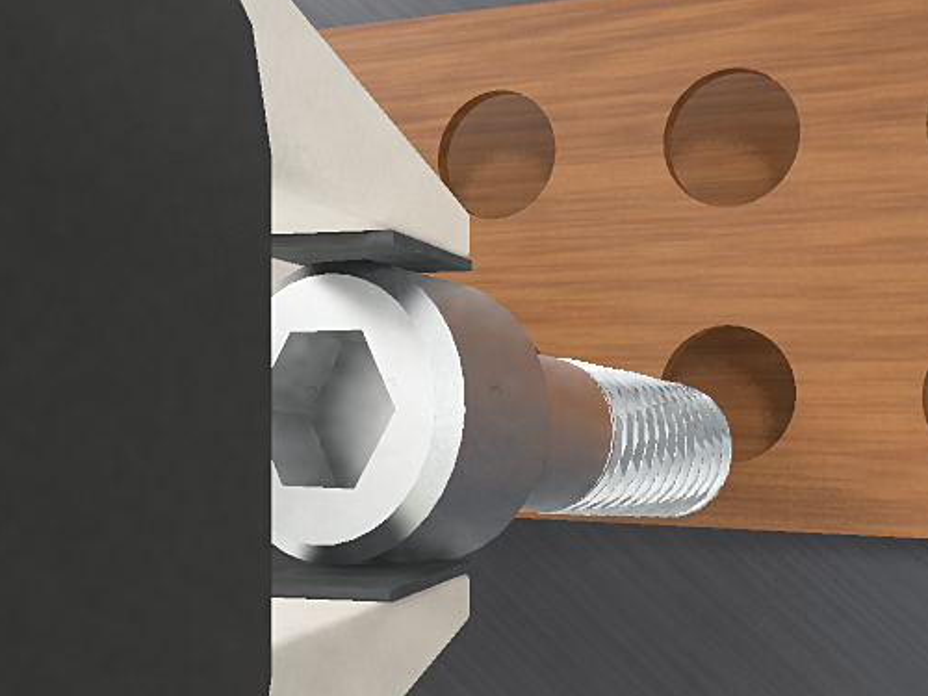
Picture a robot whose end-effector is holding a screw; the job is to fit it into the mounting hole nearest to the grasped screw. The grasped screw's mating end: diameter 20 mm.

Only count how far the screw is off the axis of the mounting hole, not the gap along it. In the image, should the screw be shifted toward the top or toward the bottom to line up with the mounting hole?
Toward the top

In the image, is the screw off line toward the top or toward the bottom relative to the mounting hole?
Toward the bottom

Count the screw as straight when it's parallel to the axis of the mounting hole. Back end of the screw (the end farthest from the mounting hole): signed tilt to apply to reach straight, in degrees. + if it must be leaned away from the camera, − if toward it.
-7°

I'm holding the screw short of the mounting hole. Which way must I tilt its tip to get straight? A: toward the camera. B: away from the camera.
B

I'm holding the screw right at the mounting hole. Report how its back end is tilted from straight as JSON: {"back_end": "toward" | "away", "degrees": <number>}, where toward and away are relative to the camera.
{"back_end": "away", "degrees": 7}

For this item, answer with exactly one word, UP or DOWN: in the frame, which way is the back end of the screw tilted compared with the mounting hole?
UP

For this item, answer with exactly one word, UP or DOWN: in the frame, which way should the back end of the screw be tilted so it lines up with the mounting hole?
DOWN

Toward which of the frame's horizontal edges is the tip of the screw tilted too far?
Toward the bottom edge

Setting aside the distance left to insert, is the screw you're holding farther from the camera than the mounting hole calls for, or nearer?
Farther

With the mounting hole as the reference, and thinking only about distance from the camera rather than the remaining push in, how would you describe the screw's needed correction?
Closer to the camera

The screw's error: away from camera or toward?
Away from the camera.
